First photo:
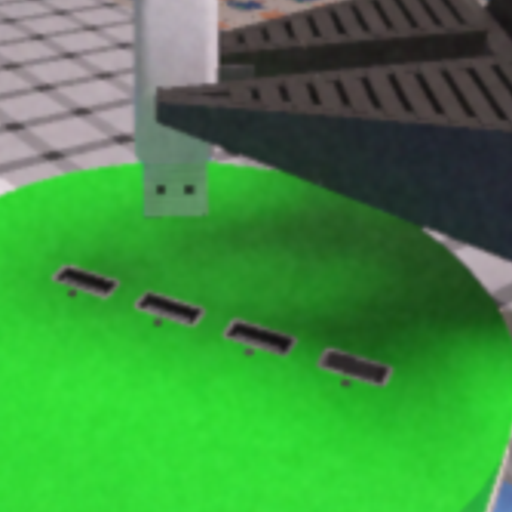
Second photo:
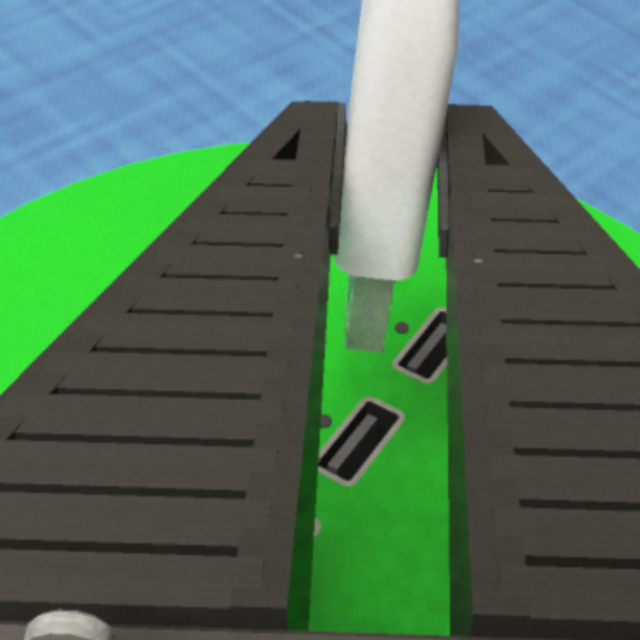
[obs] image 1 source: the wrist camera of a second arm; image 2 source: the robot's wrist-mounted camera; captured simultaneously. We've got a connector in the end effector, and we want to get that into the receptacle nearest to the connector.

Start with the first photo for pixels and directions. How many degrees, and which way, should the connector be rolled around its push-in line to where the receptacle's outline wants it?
30° clockwise.
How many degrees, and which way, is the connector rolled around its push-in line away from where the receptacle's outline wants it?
30° counterclockwise.
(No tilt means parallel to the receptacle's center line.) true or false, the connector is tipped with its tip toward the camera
true
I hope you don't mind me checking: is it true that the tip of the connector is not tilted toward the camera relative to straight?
No
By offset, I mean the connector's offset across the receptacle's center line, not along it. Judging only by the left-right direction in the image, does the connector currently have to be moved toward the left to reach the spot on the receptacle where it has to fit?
Yes
